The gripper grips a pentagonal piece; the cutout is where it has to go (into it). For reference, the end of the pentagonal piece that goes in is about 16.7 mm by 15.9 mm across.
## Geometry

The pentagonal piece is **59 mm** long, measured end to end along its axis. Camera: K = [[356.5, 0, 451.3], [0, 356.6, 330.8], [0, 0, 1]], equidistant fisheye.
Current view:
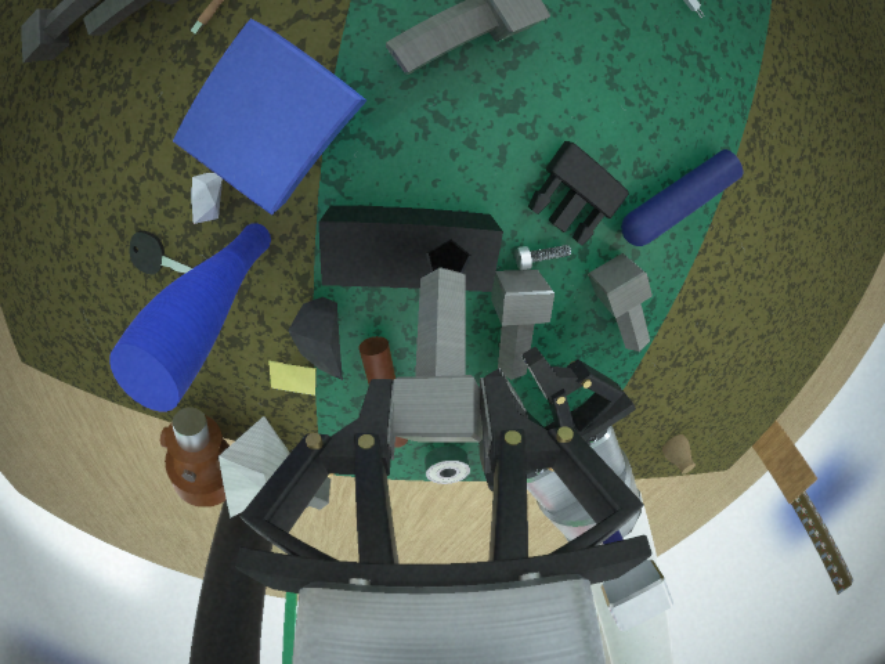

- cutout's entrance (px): [448, 261]
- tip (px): [444, 277]
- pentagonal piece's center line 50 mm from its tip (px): [440, 412]
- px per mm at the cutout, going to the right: 2.4
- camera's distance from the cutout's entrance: 14.9 cm
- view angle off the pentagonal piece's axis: 60°
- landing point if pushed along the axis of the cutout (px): [440, 259]
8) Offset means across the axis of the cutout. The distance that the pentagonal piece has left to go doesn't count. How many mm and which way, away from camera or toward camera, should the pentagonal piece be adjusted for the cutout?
1.6 mm away from the camera.
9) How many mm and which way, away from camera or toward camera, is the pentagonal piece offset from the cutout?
1.6 mm toward the camera.
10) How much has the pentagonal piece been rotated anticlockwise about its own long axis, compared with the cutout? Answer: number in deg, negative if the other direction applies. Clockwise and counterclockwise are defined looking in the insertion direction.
19
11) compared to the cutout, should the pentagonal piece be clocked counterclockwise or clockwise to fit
clockwise
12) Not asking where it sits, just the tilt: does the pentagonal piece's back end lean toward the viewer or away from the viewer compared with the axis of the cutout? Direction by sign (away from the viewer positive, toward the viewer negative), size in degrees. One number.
31
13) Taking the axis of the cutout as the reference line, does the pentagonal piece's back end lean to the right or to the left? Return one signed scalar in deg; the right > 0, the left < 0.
-13
